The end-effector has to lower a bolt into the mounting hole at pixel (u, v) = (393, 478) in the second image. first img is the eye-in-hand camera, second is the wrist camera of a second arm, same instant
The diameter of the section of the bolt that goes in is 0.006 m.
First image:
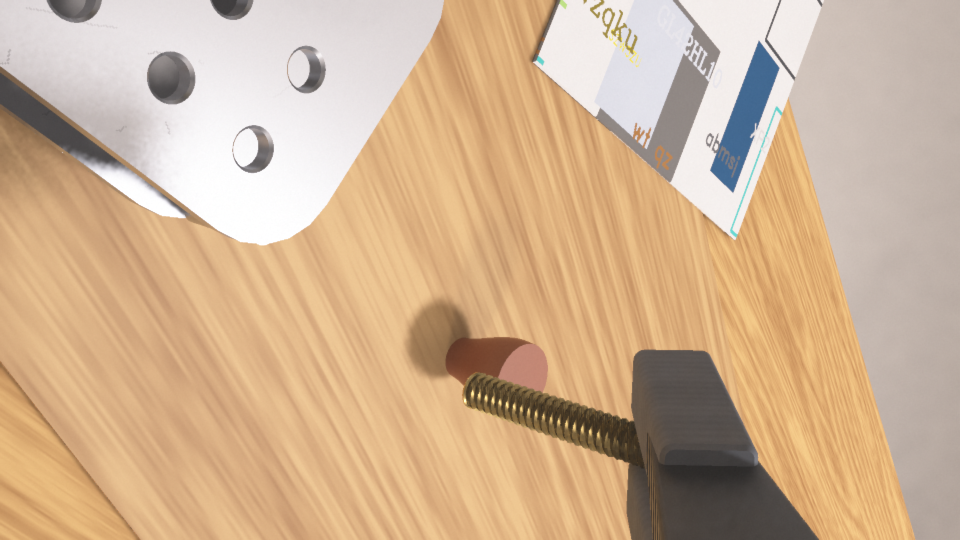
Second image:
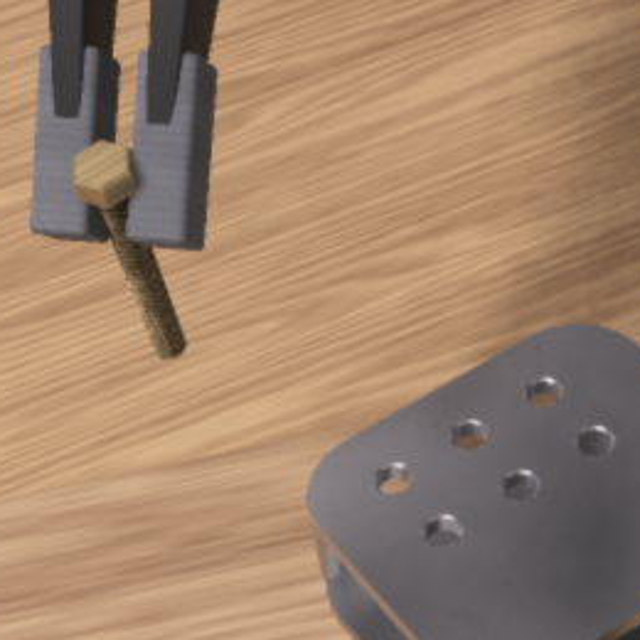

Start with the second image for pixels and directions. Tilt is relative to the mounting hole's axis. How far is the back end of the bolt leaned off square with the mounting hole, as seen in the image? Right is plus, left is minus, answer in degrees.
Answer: -3.0°
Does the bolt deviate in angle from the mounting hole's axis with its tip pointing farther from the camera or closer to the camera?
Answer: Farther
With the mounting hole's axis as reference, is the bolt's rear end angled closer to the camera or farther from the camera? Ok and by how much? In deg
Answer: Closer, 5.7 deg
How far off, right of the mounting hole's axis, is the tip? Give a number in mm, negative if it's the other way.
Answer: -36
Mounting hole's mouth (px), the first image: (253, 149)
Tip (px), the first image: (472, 389)
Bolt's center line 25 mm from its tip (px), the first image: (611, 435)
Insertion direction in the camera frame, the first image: [-0.71, -0.20, 0.67]
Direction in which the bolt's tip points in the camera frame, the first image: [-0.78, -0.19, 0.59]
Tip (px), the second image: (171, 347)
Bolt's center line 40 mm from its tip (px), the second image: (108, 182)
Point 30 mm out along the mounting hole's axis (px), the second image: (378, 369)
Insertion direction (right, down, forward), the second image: [0.08, 0.54, 0.84]
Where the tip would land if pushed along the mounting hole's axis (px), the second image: (214, 499)
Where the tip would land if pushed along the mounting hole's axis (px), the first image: (316, 326)
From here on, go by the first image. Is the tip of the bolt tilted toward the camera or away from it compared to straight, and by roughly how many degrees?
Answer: Toward the camera, 6.0°
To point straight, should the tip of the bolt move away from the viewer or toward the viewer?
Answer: away
